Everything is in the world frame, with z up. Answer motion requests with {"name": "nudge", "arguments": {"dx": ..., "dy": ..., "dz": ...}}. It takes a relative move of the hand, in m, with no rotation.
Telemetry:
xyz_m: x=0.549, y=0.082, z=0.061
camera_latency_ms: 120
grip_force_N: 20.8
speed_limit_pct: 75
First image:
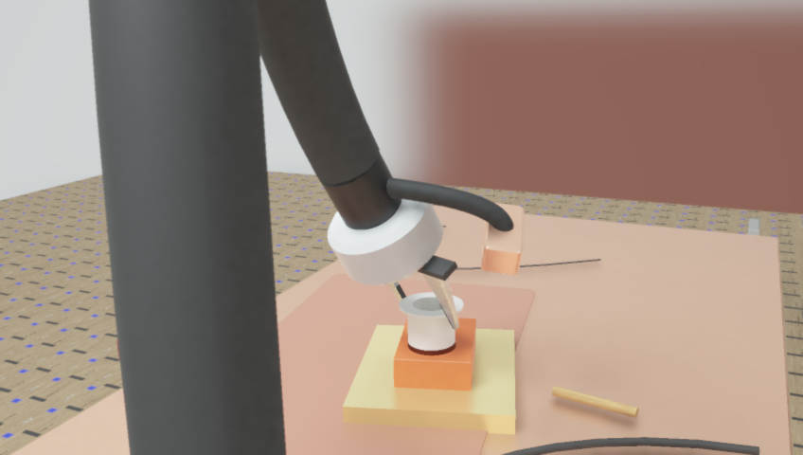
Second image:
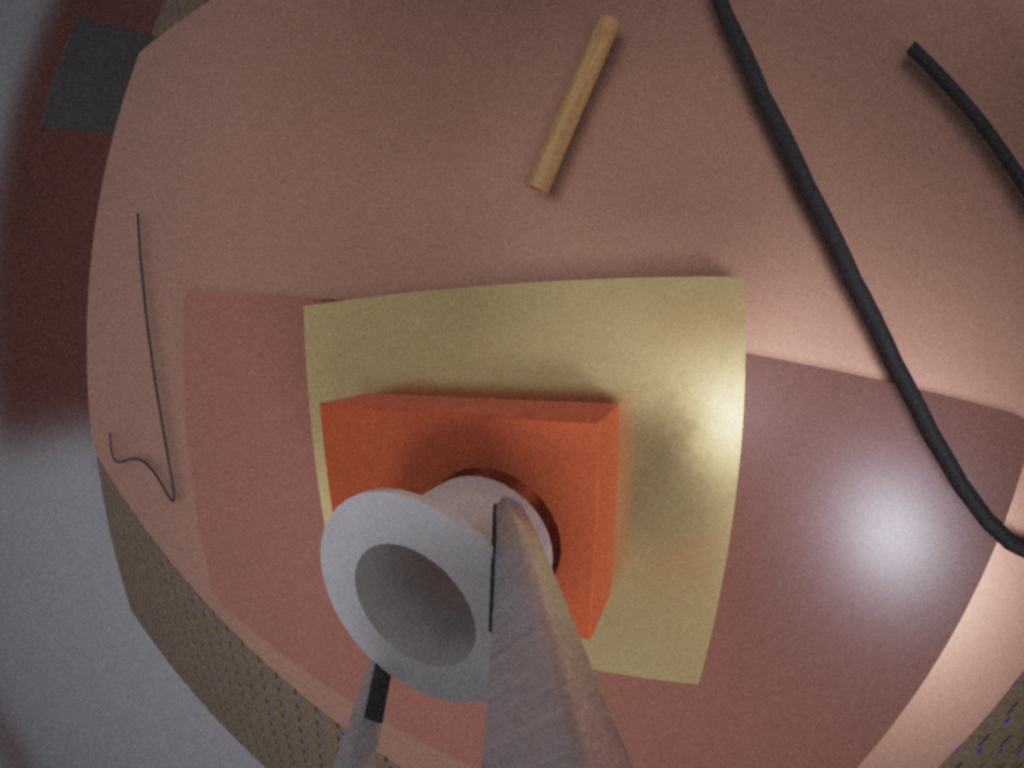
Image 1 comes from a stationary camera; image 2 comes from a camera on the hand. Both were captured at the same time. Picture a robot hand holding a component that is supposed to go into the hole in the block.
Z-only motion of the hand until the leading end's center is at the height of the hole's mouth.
{"name": "nudge", "arguments": {"dx": 0.000, "dy": 0.000, "dz": -0.004}}
